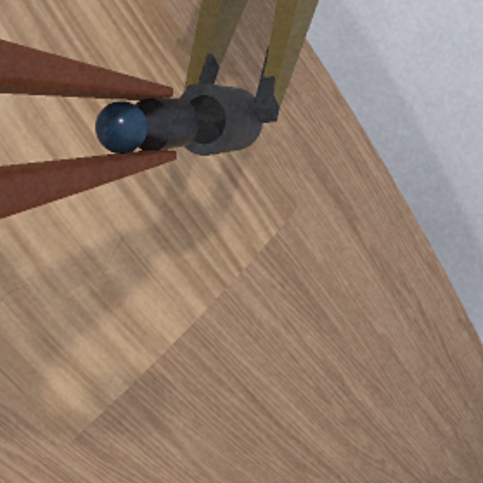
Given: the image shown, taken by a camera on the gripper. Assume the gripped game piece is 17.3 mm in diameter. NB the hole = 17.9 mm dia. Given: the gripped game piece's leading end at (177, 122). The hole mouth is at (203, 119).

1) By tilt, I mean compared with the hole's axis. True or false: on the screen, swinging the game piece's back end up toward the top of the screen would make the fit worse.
False
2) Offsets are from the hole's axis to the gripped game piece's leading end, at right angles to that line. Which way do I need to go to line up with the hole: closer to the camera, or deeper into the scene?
Closer to the camera.
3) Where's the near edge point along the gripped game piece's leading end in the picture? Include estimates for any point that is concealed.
(197, 122)
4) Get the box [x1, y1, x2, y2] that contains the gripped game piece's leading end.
[158, 99, 197, 145]
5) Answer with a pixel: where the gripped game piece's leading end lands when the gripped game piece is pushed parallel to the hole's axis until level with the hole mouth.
(193, 122)
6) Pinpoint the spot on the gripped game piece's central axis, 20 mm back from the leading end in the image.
(144, 125)
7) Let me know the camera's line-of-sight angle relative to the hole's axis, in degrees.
28
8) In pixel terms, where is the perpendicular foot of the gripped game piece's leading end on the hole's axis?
(188, 120)
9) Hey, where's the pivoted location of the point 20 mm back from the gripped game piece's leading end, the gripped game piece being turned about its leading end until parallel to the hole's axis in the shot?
(145, 123)
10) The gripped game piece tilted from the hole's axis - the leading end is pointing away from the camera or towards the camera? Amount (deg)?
1° towards
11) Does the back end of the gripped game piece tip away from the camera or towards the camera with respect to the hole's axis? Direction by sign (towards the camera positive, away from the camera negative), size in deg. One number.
-1
